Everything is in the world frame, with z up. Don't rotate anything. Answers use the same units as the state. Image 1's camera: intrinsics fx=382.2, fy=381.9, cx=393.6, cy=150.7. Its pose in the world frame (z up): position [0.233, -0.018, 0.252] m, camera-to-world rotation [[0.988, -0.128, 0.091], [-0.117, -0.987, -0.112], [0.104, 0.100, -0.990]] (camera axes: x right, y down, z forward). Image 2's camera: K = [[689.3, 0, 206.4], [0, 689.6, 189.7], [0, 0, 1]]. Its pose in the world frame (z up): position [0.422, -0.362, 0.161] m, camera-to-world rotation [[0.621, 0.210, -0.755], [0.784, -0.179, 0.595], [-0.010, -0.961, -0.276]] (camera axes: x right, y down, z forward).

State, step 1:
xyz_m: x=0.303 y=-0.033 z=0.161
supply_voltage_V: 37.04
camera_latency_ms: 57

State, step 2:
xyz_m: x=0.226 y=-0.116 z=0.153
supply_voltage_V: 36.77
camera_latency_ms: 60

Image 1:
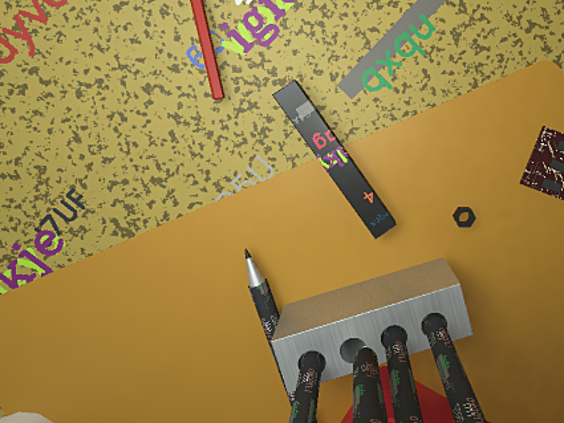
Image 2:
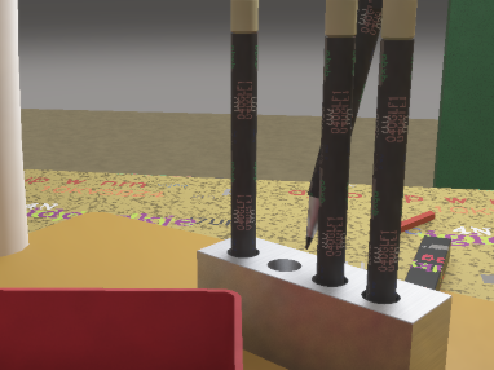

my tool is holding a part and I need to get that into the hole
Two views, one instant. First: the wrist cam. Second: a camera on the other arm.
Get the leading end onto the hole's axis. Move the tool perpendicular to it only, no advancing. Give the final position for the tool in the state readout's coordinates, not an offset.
x=0.219 y=-0.123 z=0.153
